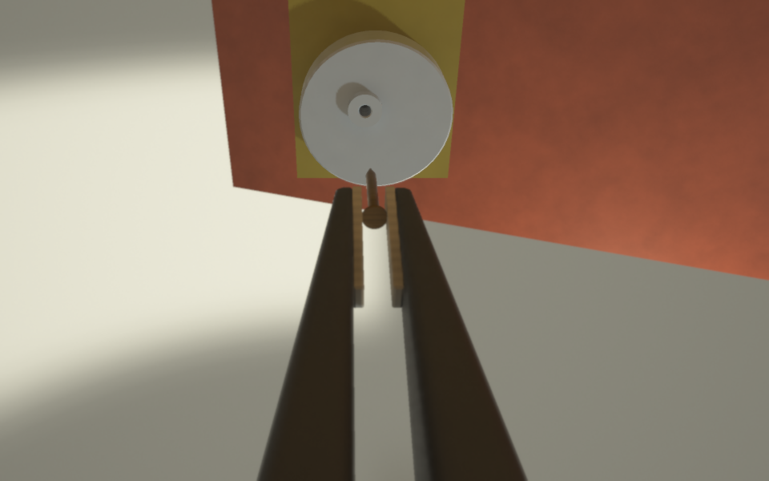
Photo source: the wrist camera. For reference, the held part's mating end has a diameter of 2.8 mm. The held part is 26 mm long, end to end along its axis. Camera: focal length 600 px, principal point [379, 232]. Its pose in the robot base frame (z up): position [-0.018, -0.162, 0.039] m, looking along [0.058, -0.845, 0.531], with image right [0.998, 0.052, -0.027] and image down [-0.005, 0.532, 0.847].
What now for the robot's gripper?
It's lined up and straight, so guide it straight in.
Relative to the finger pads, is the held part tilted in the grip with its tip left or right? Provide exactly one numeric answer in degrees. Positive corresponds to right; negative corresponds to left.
-1
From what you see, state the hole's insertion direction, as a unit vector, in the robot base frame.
[0.00, -1.00, 0.00]
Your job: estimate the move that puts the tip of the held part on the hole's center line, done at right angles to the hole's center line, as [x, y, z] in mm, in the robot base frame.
[0.0, 0.0, 0.4]
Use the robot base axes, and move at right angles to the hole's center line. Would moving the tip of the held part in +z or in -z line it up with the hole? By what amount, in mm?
0.4 mm +z
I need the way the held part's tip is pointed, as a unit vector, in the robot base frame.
[0.00, -1.00, 0.00]
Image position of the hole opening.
[365, 111]
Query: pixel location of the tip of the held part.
[370, 168]
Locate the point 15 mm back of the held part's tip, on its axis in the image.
[372, 195]
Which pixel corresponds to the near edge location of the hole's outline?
[364, 105]
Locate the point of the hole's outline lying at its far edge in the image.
[365, 117]
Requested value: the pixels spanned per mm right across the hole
3.0
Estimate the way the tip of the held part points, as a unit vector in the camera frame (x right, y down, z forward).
[-0.05, -0.53, 0.85]
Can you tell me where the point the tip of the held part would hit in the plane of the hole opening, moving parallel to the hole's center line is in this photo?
[365, 110]
